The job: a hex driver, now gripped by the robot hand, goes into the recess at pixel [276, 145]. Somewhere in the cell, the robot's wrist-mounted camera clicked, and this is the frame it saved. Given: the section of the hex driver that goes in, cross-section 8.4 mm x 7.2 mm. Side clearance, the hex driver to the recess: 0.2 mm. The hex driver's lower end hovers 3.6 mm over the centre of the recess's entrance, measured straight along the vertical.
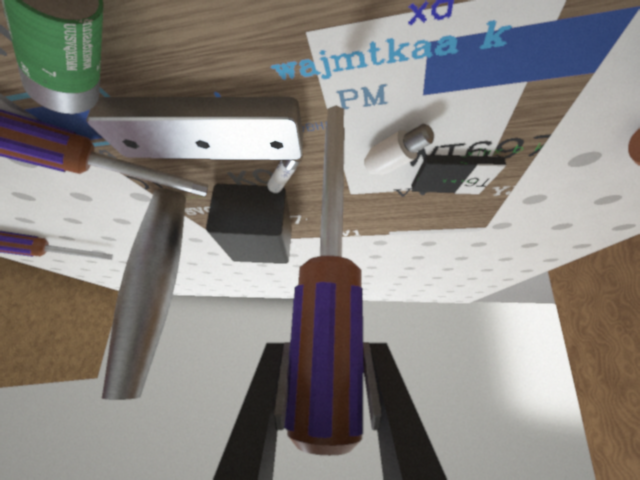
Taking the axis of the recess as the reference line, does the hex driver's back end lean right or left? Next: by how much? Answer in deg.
0 deg
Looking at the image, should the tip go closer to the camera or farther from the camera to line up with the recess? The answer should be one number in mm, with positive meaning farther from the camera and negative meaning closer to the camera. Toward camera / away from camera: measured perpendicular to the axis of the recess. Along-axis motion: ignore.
33
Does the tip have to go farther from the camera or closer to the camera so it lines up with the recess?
Farther
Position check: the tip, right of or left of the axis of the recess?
Right
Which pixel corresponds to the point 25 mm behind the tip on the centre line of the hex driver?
[334, 159]
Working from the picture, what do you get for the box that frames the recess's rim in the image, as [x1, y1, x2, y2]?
[269, 140, 284, 149]
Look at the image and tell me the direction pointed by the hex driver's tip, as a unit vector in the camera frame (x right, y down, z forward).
[0.04, -0.93, 0.36]
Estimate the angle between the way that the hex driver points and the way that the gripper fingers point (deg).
42
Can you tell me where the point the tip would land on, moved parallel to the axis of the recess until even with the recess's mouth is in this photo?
[336, 104]
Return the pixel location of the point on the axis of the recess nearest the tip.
[276, 150]
